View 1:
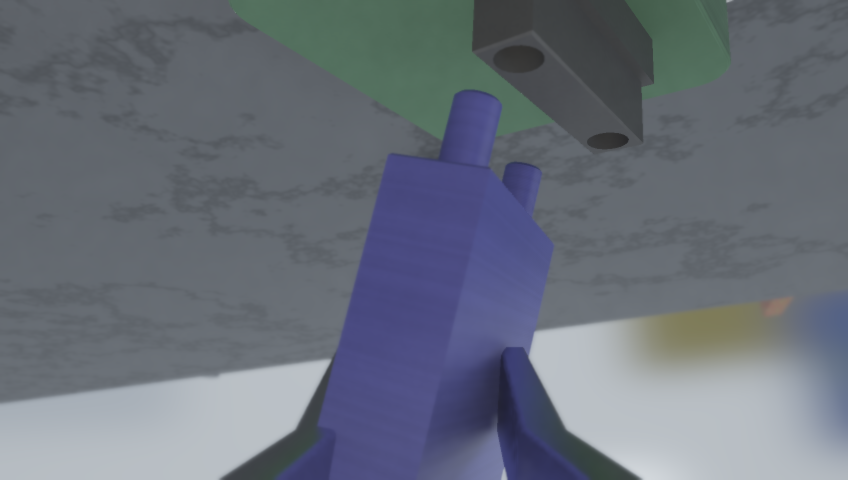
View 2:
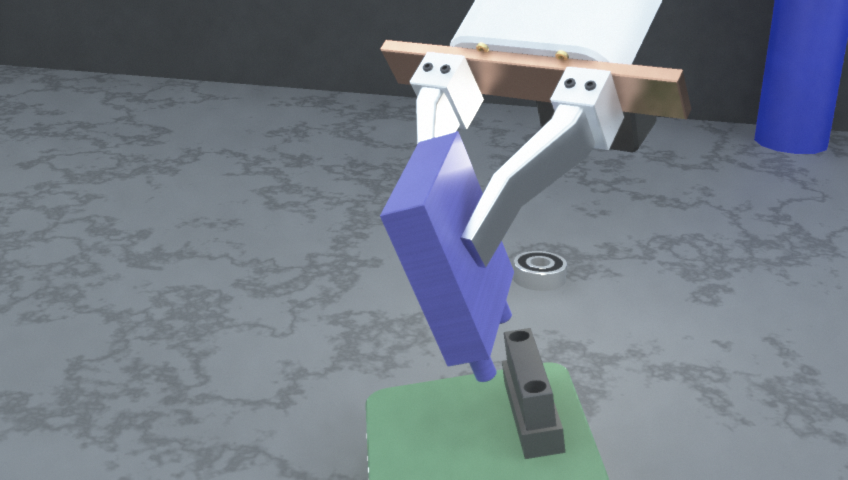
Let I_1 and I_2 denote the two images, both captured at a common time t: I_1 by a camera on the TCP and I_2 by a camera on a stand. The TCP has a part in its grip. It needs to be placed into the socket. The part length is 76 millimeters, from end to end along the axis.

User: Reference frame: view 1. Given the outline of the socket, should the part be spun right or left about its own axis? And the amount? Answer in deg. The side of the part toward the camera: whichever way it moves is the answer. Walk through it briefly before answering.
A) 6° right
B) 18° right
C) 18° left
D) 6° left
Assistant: Across its tip, its midline runs from (485, 135) to (524, 140)
Matched to the socket, that would run from (488, 137) to (522, 137)
So it's rolled about 18° right
So: C

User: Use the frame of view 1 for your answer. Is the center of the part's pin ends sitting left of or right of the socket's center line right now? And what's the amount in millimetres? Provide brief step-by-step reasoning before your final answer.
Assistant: Tip at (504, 137), socket at (568, 105)
Gap along the axis ≈ 5.6 mm
Pushed straight in, it lands at (505, 110)
Its miss has a component of 62.8 px left
Scale that way ≈ 5.48 px/mm
Offset = 62.8 / 5.48 = 11.5 mm
So: 11.5 mm left

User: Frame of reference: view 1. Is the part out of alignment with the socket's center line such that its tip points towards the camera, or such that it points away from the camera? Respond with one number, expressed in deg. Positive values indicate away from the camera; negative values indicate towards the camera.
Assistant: -6

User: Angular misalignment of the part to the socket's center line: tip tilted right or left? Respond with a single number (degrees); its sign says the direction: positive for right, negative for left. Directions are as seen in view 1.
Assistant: 12

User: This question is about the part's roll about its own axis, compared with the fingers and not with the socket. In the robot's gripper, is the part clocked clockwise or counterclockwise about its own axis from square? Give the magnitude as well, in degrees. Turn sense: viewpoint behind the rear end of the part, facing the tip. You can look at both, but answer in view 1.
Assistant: 20° counterclockwise

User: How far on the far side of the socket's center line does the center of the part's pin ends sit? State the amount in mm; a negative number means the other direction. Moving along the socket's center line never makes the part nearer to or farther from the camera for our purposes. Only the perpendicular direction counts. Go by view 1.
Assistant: 1.4

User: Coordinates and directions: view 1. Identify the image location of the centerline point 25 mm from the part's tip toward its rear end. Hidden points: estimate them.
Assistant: (473, 268)

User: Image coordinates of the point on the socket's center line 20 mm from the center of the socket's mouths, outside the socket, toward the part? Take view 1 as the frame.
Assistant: (568, 209)

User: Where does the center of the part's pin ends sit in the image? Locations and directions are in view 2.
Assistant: (495, 346)

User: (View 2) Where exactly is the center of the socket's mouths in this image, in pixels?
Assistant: (526, 360)

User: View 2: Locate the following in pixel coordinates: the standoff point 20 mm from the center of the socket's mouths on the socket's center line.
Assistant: (521, 313)

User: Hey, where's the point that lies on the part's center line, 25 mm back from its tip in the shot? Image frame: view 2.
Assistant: (472, 291)

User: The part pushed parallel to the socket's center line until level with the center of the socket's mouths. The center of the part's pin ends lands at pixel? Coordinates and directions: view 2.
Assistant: (496, 359)

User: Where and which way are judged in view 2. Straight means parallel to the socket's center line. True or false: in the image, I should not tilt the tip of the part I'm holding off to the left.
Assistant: False

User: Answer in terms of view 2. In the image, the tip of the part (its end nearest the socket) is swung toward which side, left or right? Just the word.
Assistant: right
